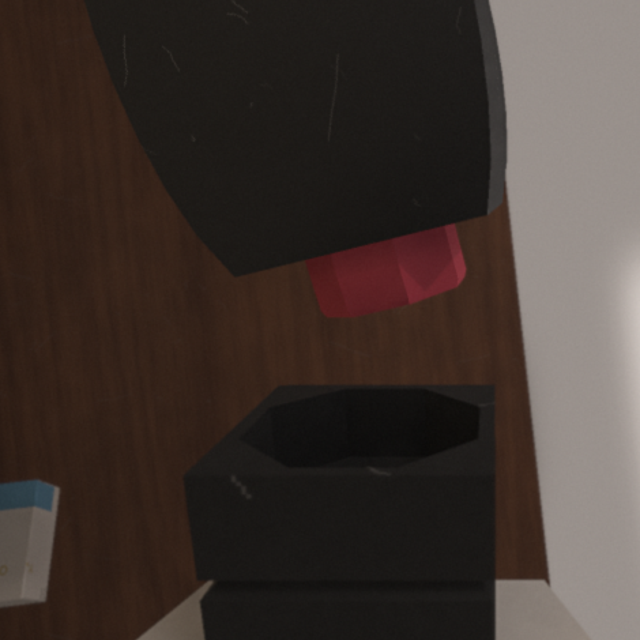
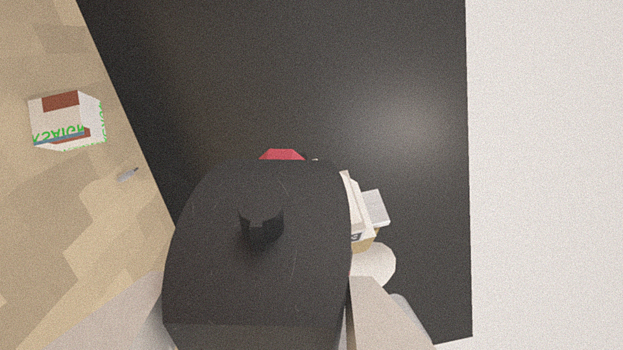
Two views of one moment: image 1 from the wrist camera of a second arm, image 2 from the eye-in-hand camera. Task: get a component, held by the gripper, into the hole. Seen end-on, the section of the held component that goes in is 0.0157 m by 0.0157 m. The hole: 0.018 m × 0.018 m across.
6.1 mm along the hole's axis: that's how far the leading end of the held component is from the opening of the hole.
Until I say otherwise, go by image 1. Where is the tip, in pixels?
(397, 296)
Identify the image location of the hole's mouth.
(367, 421)
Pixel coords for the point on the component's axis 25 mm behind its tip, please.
(329, 63)
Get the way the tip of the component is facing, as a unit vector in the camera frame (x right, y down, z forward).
[0.24, 0.93, 0.27]
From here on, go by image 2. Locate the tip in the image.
(282, 170)
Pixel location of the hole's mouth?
(292, 215)
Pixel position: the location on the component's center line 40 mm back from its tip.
(262, 297)
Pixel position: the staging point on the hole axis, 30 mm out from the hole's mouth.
(310, 288)
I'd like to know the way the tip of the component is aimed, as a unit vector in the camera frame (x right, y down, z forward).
[0.03, -0.62, 0.78]
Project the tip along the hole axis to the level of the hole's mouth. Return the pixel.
(279, 158)
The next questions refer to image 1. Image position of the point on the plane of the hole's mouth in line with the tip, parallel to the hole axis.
(399, 349)
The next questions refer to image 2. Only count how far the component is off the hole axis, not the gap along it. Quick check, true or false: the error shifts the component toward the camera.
True
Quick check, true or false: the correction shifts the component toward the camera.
False
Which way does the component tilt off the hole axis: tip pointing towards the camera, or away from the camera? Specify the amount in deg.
Towards, 0.2 degrees
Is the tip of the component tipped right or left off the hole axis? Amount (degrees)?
Right, 13.8 degrees
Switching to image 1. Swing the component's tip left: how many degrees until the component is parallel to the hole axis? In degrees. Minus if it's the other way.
13.8
